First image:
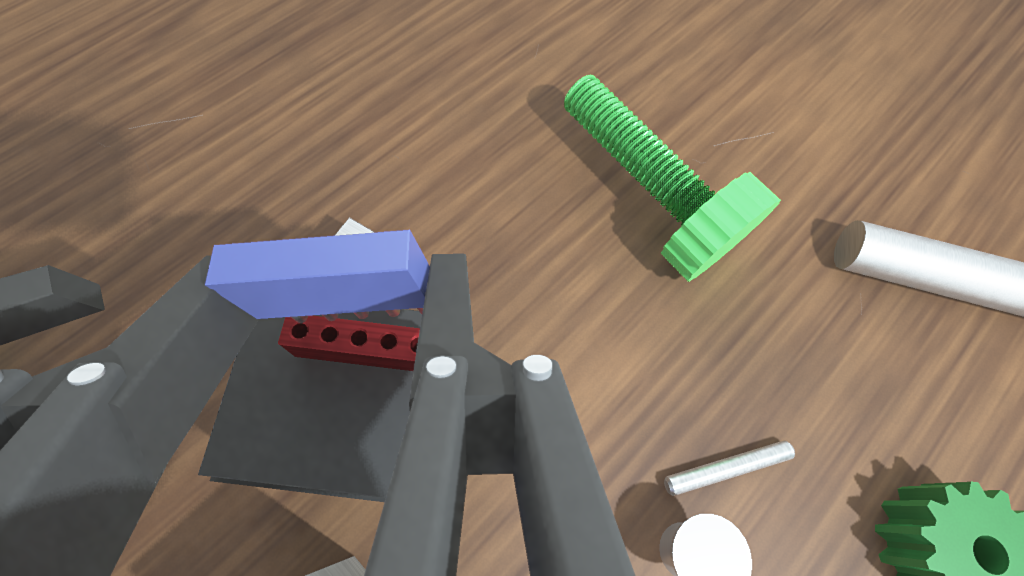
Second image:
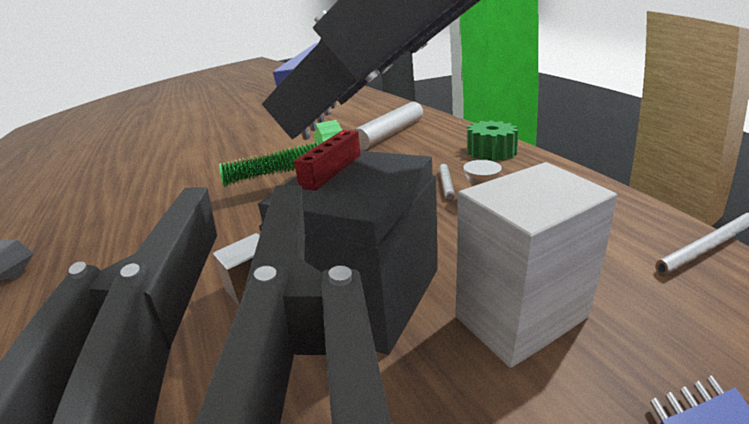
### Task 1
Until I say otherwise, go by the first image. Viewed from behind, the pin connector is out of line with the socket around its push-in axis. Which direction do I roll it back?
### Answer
Clockwise
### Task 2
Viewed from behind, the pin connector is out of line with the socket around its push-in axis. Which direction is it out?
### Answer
Counterclockwise
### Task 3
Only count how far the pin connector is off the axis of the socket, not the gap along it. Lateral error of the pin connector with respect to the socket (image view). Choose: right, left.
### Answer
Right
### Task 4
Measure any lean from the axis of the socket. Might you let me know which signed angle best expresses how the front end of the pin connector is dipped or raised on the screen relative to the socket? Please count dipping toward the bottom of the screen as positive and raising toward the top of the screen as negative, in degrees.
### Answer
+2°
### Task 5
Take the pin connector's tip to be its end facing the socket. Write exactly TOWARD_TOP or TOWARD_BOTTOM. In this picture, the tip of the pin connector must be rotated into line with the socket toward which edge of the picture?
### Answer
TOWARD_TOP
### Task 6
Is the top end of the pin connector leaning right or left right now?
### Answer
Left
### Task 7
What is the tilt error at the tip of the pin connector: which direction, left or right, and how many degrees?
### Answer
Right, 8°
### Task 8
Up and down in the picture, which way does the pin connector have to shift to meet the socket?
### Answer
Down
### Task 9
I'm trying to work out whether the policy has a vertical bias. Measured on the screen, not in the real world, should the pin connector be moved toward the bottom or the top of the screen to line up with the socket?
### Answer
Bottom
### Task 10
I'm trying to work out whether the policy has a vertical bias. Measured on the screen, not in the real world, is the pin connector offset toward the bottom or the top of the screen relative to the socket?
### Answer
Top
